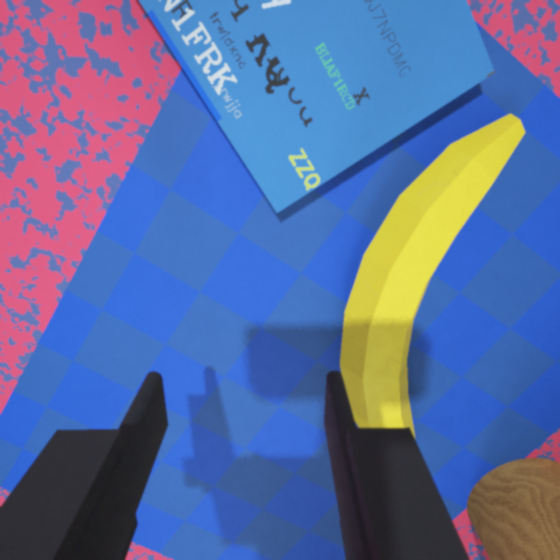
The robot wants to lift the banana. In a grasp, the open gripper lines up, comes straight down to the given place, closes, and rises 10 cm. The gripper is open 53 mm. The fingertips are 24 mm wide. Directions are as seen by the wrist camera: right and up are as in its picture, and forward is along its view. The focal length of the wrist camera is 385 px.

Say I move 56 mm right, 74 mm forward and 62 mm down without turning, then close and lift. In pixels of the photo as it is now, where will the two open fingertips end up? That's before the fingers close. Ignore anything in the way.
[314, 473] and [414, 472]

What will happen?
A finger catches its edge, and pushes it aside.

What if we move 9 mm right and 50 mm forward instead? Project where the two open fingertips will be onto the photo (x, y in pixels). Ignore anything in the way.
[217, 365] and [331, 365]

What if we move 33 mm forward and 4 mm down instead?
[189, 385] and [315, 384]

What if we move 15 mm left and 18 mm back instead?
[95, 418] and [279, 417]

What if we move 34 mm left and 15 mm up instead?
[63, 356] and [222, 355]

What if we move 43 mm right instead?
[294, 399] and [452, 398]

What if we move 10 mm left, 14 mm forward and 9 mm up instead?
[150, 363] and [293, 362]

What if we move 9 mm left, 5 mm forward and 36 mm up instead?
[146, 290] and [298, 289]

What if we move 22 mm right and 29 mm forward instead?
[241, 378] and [370, 377]
